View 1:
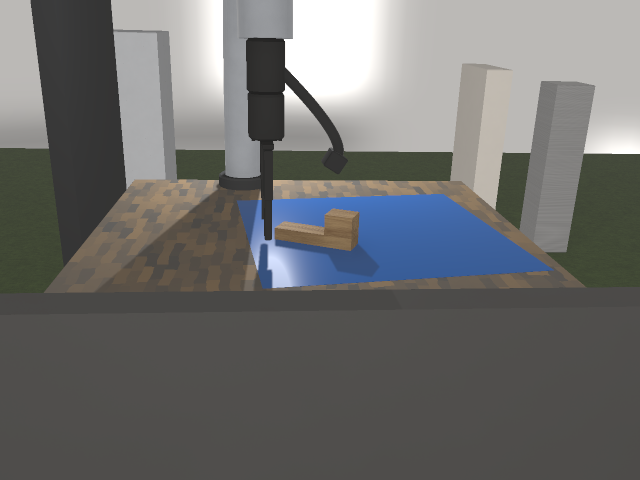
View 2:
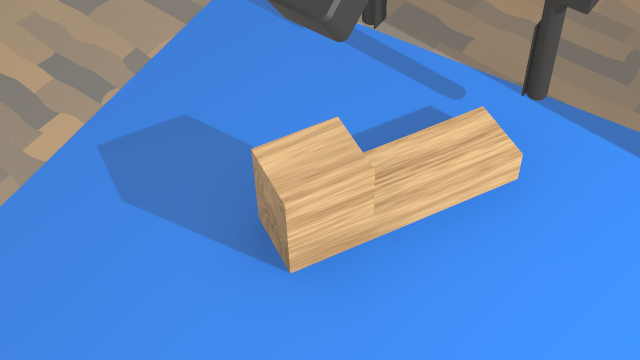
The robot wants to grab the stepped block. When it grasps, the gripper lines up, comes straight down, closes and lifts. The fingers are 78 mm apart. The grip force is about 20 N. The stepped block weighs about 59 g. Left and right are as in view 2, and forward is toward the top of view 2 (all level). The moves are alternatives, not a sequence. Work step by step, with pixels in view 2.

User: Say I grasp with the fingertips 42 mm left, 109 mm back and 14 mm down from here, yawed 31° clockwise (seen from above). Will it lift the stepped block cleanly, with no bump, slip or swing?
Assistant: Open fingertips: (328, 199) and (412, 345)
Their height above the table: 11 mm
Way in: a finger hits the stepped block at (337, 141).
Answer: No

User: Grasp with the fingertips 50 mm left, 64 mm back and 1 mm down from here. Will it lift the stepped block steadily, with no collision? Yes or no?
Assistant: Open fingertips: (273, 125) and (424, 205)
Their height above the table: 24 mm
Way in: clear.
The fingers overlap it by 22 mm from their tips.
They meet a corner or a slope.
That's too steep for friction to hold.
Answer: No
